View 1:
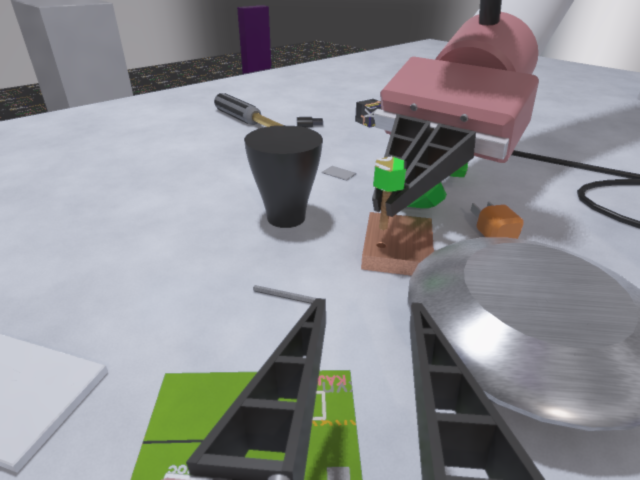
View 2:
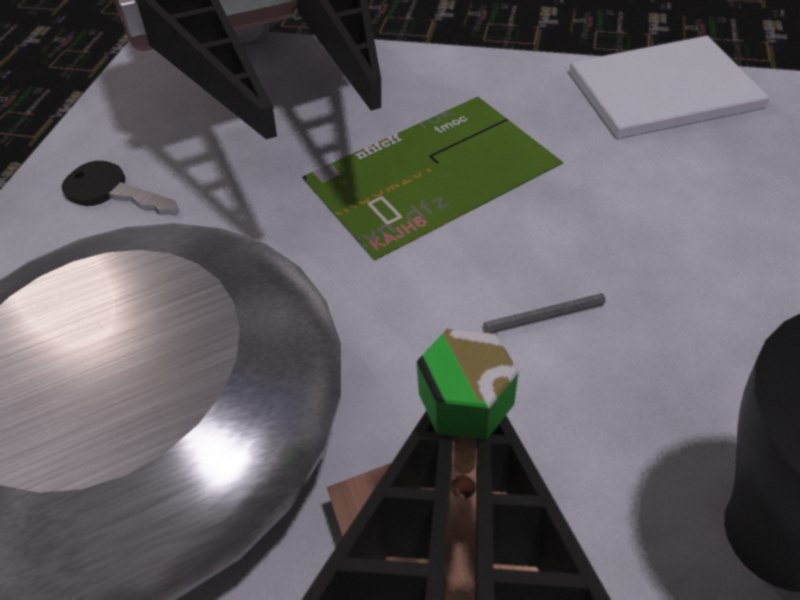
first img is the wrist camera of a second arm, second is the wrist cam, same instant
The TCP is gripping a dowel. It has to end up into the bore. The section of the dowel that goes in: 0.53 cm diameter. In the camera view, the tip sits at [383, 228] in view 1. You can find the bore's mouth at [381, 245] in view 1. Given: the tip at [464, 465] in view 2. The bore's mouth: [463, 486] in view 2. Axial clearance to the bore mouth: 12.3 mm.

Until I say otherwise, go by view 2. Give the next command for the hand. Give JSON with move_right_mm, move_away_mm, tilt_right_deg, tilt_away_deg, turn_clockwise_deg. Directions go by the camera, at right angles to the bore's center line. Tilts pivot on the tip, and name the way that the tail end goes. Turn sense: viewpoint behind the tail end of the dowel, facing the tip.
{"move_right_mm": -0.1, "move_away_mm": 0.0, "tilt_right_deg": 0, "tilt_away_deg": 0, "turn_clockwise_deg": 0}
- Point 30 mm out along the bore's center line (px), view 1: [386, 203]
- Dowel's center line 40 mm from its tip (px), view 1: [390, 168]
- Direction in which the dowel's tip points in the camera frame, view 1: [-0.02, 0.83, 0.56]
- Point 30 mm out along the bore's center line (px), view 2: [465, 429]
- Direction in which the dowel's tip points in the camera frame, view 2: [0.06, 0.63, 0.77]
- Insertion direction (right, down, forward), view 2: [0.06, 0.63, 0.77]
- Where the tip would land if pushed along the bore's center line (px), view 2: [463, 486]
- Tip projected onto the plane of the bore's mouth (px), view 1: [381, 245]

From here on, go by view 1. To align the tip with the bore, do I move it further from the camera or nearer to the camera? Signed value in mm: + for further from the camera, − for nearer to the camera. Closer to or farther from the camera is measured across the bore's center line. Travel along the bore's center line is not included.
0.0
